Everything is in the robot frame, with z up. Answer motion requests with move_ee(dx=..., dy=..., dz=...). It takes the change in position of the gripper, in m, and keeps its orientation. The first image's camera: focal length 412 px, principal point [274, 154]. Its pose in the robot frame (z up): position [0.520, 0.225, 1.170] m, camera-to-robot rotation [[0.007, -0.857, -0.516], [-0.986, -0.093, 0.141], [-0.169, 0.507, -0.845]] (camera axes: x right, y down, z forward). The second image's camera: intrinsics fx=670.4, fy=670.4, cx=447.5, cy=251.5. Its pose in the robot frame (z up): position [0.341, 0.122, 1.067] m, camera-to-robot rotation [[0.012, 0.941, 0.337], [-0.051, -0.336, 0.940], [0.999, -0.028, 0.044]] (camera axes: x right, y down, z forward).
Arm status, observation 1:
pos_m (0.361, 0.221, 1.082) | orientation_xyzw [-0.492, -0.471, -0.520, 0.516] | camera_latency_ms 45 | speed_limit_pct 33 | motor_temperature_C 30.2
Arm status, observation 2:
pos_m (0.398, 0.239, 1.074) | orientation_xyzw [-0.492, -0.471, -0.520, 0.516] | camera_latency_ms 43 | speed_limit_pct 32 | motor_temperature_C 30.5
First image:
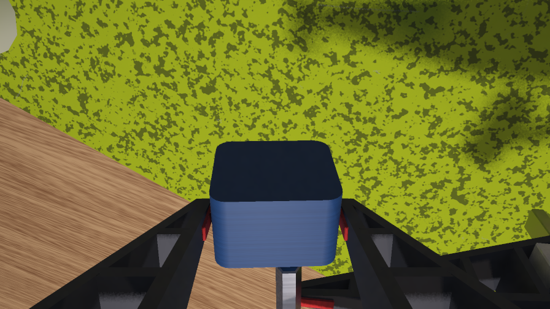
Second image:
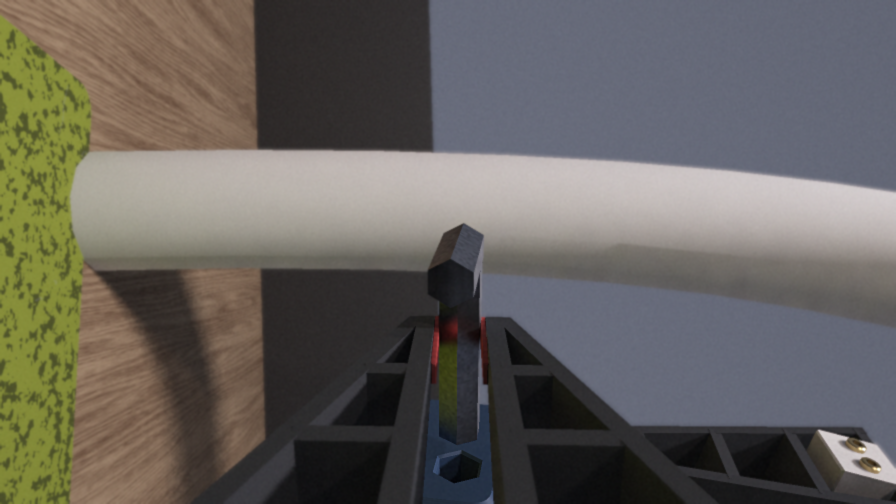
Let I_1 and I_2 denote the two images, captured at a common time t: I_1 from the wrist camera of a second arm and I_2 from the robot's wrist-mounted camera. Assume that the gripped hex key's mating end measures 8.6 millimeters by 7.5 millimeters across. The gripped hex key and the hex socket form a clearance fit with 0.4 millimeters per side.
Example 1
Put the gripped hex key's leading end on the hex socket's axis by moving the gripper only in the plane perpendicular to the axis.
move_ee(dx=0.000, dy=-0.002, dz=0.000)

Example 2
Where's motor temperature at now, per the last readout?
30.5 C

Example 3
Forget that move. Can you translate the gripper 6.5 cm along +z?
move_ee(dx=0.000, dy=0.000, dz=0.065)
